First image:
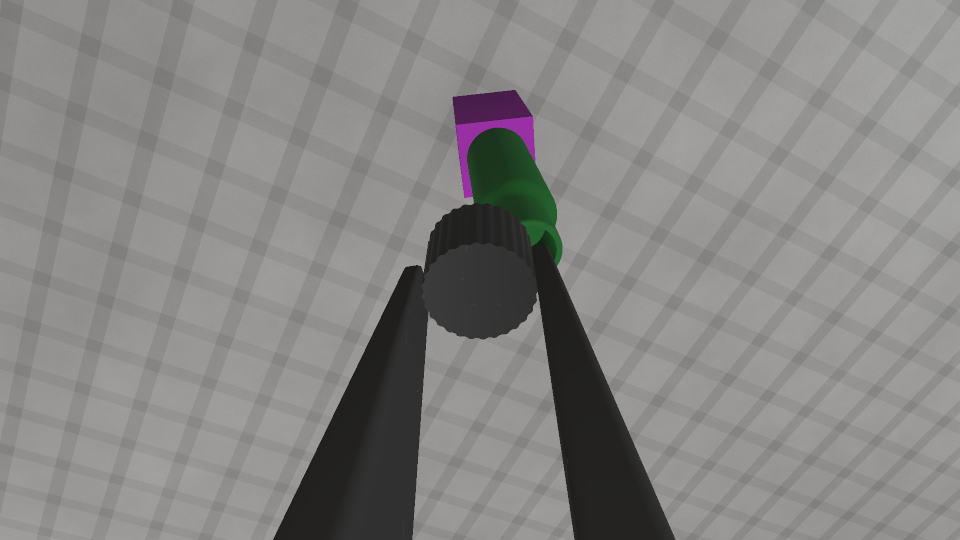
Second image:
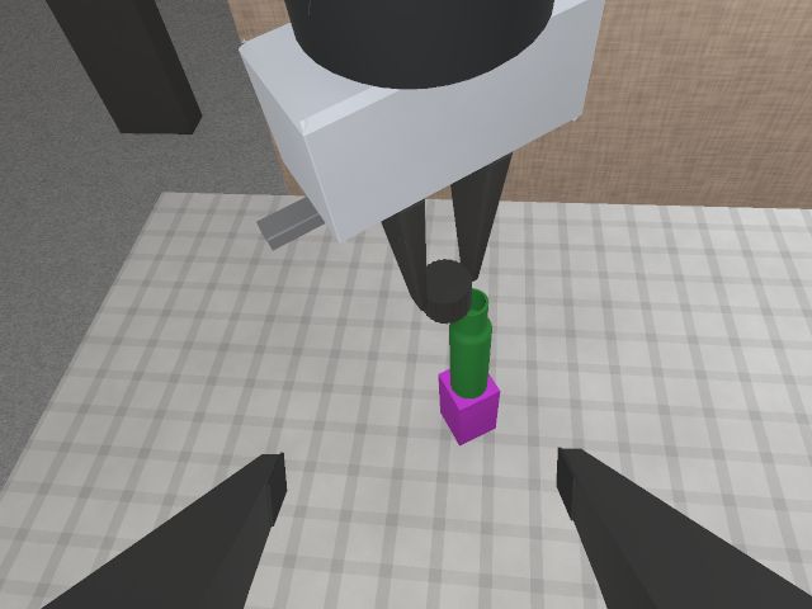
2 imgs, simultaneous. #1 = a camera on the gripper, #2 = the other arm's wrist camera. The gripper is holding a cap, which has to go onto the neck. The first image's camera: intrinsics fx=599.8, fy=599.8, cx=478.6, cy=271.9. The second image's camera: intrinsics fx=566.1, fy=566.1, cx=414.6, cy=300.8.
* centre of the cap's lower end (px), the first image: (479,249)
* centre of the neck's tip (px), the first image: (528,252)
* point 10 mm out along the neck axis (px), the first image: (534,270)
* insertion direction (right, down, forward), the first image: [-0.07, -0.45, 0.89]
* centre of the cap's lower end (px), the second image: (446,301)
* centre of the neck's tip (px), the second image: (471,301)
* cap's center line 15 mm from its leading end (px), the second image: (445,285)
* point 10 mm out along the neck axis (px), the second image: (471,288)
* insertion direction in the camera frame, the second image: [0.06, 0.60, 0.80]
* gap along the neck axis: 3.0 mm
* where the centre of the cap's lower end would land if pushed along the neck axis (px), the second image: (446,305)
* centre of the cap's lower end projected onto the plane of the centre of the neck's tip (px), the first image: (478,244)

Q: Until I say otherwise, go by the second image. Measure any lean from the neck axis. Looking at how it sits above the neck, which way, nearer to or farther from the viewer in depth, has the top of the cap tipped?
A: Toward the viewer

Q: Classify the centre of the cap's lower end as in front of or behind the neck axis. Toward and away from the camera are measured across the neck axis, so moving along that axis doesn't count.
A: in front

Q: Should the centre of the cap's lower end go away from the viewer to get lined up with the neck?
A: yes

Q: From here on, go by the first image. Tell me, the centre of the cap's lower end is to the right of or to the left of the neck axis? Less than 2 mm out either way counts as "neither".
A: left

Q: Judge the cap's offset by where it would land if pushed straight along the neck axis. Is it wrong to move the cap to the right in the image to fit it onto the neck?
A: No
